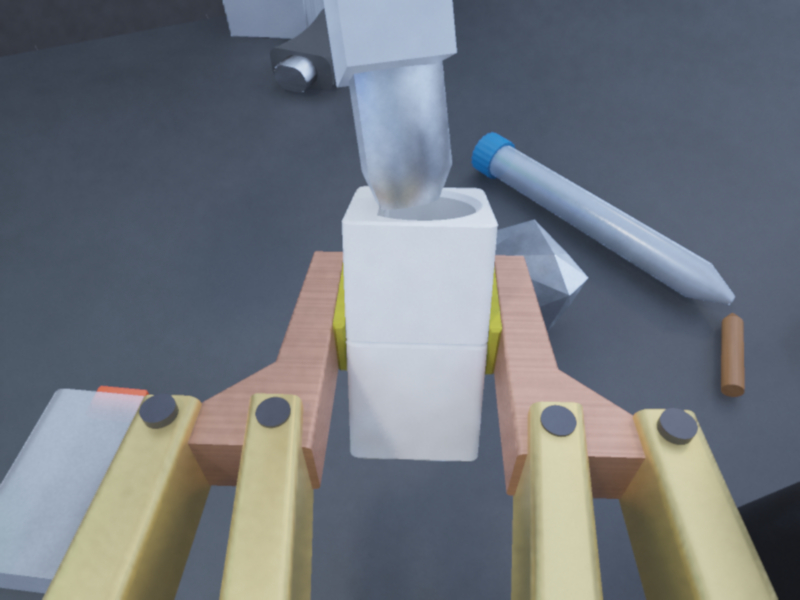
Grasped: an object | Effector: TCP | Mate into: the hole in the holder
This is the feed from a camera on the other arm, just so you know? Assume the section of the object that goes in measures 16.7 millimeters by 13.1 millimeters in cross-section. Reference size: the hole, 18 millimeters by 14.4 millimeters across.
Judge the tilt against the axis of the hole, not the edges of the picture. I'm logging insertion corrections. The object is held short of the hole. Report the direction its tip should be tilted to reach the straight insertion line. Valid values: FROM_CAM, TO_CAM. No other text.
FROM_CAM

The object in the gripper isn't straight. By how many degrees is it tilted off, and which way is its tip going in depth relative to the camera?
6°, tip toward the camera

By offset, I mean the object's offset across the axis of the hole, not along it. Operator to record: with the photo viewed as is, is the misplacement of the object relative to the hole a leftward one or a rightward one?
Leftward

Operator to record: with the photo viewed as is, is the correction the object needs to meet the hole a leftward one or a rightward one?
Rightward

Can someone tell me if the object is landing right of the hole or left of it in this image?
It's landing left of it.

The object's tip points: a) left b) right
b

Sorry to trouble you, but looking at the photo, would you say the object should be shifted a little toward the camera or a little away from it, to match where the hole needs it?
away
